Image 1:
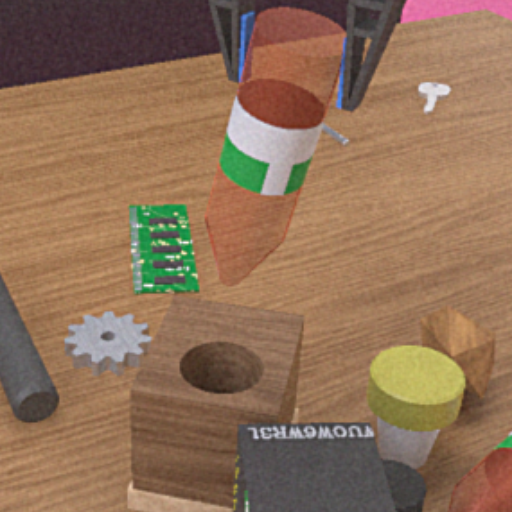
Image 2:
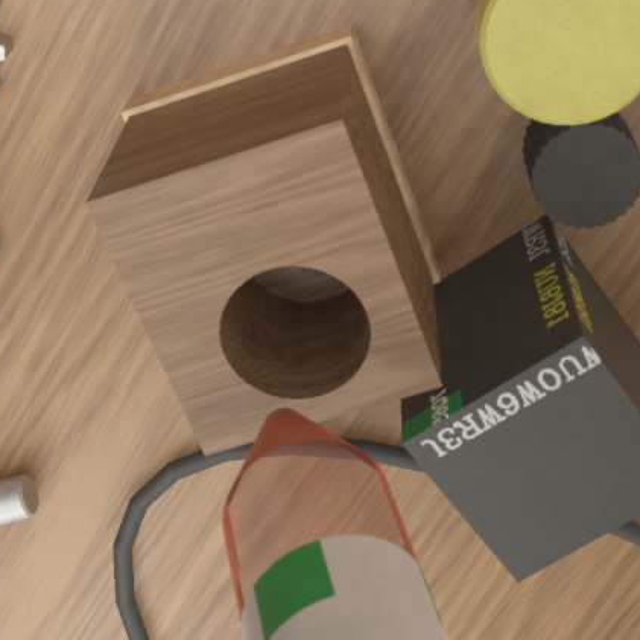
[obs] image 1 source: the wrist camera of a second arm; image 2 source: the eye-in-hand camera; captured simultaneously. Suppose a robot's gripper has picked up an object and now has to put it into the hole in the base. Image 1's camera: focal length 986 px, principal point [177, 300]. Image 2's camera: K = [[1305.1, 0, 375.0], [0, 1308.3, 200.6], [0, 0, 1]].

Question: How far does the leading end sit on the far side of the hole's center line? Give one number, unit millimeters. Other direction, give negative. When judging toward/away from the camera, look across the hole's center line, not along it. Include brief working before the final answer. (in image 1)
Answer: Image 1: leading end at [229, 279], hole at [221, 367]
Image 2: leading end at [282, 424], hole at [295, 334]
Let g be the gap along the axis, d the offset away from image 1's camera, and s the offset to the right in image 1
s ≈ 1.2 mm
In image 1 it looks 27.9 mm out along the axis: 0.79 g + 0.62 d = 27.9
In image 2 it looks 14.6 mm out along the axis: 0.49 g - 0.7 d - 0.52 s = 14.6
Solving: g = 33.8 mm, d = 1.9 mm
So: 1.9
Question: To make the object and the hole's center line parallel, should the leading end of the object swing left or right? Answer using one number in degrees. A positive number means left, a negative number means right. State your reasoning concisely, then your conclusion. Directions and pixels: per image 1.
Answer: Leading end at [229, 279]
50 mm back along its center line: [267, 150]
If it were straight, that would be at [236, 135]
The difference has a component of 31.6 px right
At about 3.5 px/mm, that's 31.6 / 3.5 = 9.0 mm
Its tail end leans asin(9.0 / 50) = 10° that way, so its leading end points left
So: -10
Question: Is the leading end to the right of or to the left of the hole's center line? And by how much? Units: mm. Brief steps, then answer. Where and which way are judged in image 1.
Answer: Leading end at [229, 279], hole at [221, 367]
Gap along the axis ≈ 33.8 mm
Pushed straight in, it lands at [225, 363]
Its miss has a component of 3.5 px right
Scale that way ≈ 2.98 px/mm
Offset = 3.5 / 2.98 = 1.2 mm
So: 1.2 mm right
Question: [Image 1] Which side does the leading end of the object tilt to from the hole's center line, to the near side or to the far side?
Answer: Far side
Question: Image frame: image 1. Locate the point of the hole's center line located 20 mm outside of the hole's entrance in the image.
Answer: [223, 318]
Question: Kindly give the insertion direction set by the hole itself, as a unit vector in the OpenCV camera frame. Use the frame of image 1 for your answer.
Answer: [-0.01, 0.82, 0.57]
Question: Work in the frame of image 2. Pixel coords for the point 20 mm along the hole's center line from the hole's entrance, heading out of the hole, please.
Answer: [288, 391]
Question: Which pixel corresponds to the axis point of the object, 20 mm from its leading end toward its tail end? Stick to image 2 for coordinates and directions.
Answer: [304, 500]
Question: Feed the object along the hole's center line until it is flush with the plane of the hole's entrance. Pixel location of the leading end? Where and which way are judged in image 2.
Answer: [294, 322]
